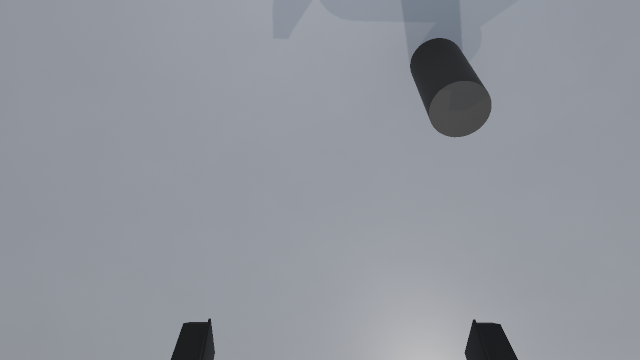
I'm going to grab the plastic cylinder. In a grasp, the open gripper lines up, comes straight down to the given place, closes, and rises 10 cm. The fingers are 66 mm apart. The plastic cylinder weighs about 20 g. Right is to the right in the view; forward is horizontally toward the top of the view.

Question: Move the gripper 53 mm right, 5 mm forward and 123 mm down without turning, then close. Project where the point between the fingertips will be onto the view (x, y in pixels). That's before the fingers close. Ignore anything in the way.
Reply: [448, 106]

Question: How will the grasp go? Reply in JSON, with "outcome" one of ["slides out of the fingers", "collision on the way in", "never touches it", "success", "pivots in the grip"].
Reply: {"outcome": "success"}
